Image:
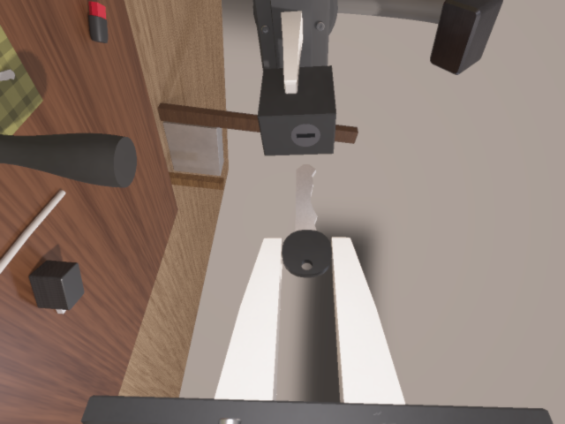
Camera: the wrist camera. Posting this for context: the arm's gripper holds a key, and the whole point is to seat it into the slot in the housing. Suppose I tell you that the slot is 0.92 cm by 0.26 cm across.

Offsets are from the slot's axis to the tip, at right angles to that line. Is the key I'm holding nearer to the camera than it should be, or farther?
It's nearer than it should be.
